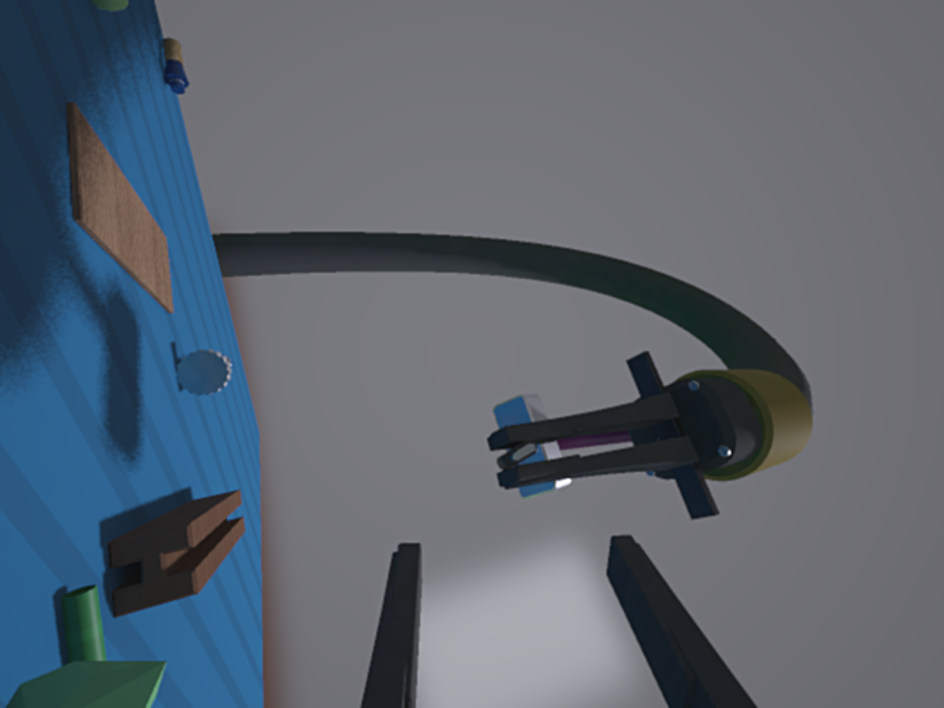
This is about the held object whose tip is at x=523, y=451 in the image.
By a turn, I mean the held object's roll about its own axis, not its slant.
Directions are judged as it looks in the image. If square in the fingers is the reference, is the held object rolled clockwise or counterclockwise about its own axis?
counterclockwise
